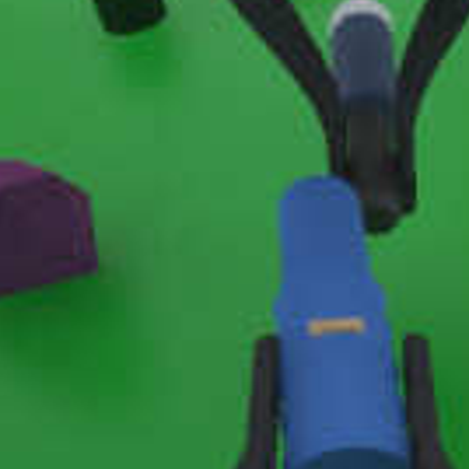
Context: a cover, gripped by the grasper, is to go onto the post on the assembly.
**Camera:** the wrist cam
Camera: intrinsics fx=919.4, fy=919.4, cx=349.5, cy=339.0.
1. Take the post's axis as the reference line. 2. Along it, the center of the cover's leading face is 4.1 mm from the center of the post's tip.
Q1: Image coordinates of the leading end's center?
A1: [318, 207]

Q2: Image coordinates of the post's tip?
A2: [376, 220]

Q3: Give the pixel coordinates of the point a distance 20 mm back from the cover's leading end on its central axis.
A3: [329, 297]

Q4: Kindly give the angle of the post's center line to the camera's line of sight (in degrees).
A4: 37

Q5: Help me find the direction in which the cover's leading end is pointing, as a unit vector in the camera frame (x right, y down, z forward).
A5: [-0.09, -0.71, 0.69]

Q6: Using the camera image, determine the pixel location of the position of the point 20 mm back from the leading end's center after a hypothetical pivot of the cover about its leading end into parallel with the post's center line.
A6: [319, 294]

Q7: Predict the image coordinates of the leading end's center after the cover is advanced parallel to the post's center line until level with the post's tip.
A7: [318, 192]

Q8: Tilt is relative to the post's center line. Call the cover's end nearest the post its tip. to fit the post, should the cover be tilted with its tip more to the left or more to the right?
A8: right

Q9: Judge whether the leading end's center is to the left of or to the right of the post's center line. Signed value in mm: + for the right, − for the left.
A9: -8.9

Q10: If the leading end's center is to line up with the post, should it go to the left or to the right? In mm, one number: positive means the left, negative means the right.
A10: -8.9

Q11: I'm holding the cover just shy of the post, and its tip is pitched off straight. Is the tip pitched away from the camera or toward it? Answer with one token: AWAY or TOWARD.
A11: TOWARD

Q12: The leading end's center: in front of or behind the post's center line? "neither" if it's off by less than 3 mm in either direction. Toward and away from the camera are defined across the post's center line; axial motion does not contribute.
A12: in front

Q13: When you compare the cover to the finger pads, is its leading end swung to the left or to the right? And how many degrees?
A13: 4° left
